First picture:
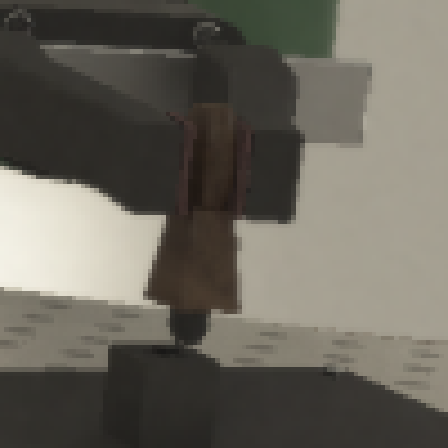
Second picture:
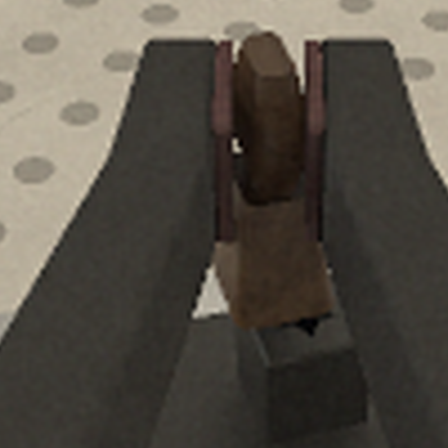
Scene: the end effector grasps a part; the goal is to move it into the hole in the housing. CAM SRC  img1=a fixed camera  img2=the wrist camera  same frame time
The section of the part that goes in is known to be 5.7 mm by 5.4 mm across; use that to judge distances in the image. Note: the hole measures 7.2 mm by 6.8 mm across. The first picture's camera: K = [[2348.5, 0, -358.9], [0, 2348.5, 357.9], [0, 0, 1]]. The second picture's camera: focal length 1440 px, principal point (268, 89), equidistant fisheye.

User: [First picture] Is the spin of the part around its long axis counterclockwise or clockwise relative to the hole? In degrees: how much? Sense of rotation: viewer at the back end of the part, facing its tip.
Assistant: Hard to tell from this view: probably between 14° clockwise and 15° counterclockwise. A closer look or another angle would help.

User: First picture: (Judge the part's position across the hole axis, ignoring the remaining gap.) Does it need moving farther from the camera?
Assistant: No.

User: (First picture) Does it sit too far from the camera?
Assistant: Yes.

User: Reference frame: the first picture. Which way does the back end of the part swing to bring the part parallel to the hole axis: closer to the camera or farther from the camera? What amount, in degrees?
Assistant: 2° closer

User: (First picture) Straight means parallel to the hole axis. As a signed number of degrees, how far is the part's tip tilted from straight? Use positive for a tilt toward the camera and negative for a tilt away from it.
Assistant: +2°
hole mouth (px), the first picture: (164, 351)
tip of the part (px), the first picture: (187, 343)
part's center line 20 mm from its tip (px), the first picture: (202, 208)
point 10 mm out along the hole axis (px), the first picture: (171, 284)
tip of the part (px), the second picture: (270, 315)
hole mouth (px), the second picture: (302, 314)
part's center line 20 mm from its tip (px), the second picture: (269, 176)
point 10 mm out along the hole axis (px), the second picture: (303, 246)
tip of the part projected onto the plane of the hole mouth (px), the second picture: (270, 323)
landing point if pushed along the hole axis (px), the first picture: (186, 351)

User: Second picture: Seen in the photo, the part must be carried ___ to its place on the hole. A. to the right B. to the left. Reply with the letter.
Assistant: A
